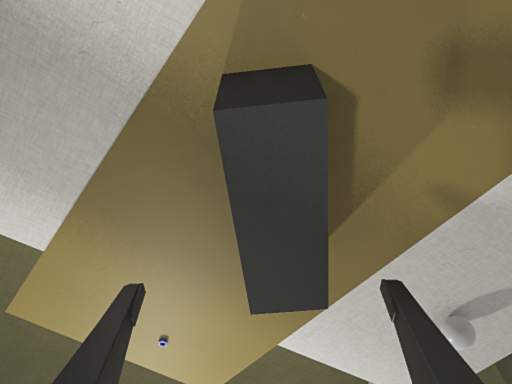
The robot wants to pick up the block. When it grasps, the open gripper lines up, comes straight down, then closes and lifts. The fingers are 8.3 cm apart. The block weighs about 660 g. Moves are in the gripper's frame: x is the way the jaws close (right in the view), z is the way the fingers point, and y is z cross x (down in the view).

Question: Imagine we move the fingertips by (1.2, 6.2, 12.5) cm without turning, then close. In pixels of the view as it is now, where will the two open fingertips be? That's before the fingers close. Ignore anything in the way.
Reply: (220, 213) and (335, 211)

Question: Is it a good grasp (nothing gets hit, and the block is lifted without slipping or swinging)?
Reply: Yes

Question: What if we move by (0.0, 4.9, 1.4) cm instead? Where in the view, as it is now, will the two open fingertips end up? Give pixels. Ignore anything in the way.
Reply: (172, 338) and (354, 335)
